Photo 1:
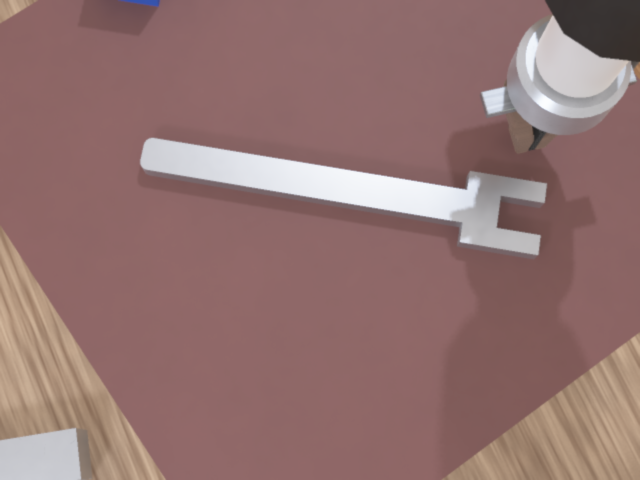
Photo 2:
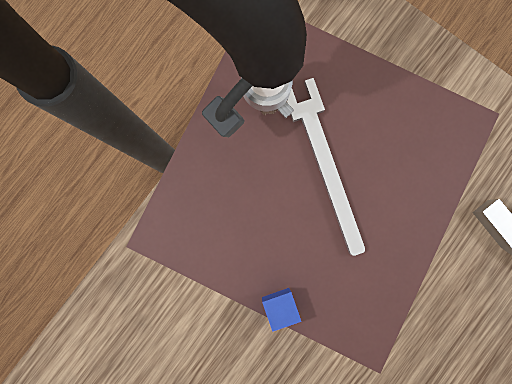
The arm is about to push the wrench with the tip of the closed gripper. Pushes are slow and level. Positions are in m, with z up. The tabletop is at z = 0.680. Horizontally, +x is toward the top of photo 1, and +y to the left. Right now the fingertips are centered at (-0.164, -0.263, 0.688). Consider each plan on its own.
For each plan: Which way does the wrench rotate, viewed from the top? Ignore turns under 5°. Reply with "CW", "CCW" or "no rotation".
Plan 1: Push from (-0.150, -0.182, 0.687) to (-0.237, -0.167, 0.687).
CW
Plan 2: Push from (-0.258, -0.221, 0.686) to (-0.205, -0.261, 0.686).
CCW
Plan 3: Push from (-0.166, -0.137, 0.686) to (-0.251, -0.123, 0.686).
CCW
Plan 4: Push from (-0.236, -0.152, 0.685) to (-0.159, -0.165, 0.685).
CCW
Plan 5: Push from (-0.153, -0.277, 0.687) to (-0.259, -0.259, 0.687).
CW
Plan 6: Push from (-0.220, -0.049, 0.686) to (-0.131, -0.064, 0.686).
CW
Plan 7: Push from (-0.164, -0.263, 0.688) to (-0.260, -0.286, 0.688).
CW
